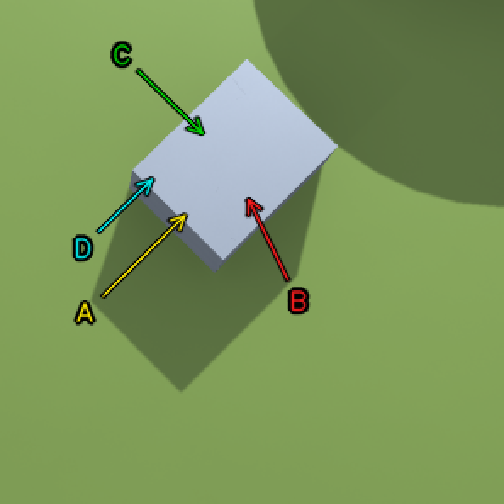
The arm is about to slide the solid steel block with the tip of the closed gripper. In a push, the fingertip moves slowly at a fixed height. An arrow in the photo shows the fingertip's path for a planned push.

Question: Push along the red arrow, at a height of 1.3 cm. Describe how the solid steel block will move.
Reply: It slides along with almost no turn.
